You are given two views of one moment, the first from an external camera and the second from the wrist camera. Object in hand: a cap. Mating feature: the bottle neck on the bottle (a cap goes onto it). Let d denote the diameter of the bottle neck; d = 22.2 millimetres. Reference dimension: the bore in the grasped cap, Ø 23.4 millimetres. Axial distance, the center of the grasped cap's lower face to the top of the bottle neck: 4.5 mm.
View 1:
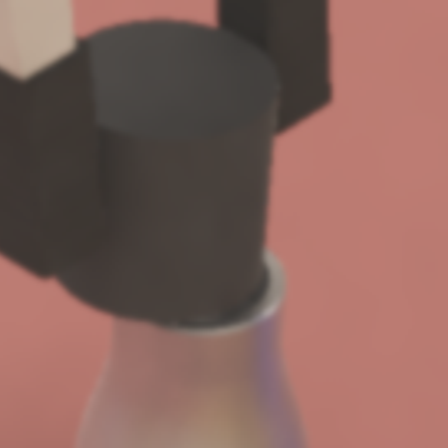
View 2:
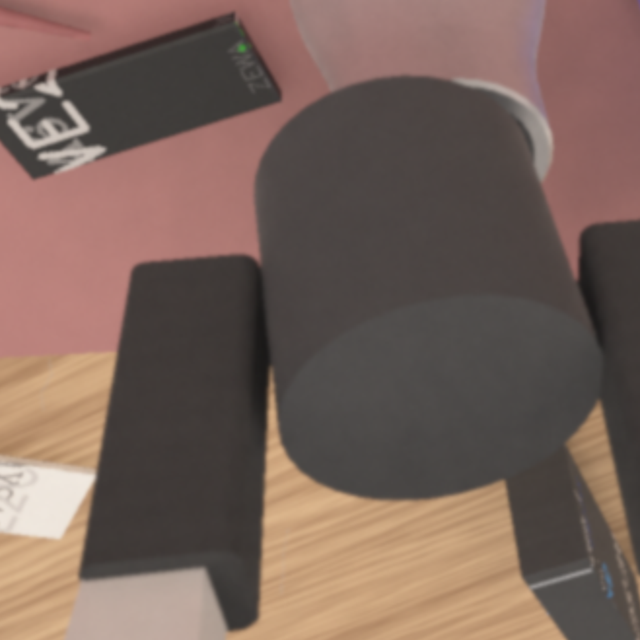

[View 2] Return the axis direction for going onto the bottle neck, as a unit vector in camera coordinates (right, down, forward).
[-0.17, -0.73, 0.66]
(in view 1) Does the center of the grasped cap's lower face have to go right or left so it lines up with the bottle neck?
Right
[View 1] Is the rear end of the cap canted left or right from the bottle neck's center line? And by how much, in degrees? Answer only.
Right, 2 deg
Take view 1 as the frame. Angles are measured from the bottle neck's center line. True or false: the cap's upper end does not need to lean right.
true
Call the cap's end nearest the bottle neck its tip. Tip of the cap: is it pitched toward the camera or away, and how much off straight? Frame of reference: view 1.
Toward, 4°
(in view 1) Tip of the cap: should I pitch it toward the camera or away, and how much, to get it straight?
Away, 4°
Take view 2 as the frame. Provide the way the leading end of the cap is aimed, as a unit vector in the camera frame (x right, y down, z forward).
[-0.24, -0.70, 0.67]
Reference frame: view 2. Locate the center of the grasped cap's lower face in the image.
(395, 185)
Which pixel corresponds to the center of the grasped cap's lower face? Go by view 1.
(155, 261)
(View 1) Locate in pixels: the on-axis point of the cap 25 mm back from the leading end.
(165, 97)
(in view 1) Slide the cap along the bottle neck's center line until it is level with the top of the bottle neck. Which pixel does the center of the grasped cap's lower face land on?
(154, 288)
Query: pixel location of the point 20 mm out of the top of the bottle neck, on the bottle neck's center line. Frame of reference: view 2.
(474, 312)
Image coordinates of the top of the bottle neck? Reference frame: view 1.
(199, 276)
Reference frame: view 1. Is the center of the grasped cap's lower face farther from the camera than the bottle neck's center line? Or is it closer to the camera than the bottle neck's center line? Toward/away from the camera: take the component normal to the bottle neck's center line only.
Closer
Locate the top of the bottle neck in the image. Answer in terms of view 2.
(449, 164)
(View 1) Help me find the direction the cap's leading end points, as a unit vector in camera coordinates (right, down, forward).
[0.05, 0.80, 0.60]
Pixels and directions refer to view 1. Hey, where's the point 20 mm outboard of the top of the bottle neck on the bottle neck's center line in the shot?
(205, 154)
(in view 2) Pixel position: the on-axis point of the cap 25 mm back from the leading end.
(440, 381)
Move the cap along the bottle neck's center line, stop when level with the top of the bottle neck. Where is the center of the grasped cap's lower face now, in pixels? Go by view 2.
(391, 154)
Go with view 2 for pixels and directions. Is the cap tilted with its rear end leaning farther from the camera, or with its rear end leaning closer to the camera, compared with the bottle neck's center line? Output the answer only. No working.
Closer
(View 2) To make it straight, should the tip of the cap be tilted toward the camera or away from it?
The tip should be tilted 2° toward the camera.
